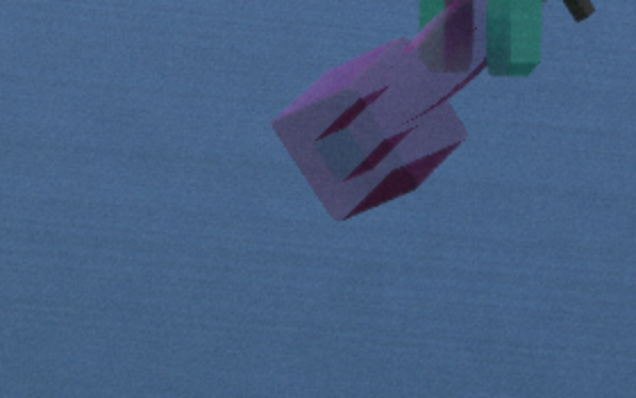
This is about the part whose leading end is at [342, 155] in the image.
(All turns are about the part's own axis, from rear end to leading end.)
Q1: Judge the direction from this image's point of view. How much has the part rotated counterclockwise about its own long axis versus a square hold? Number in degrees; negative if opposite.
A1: 19
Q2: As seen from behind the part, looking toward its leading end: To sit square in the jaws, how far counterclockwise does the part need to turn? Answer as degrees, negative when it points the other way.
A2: 19
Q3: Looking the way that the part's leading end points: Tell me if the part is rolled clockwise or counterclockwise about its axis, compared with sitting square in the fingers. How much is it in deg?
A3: clockwise, 19°
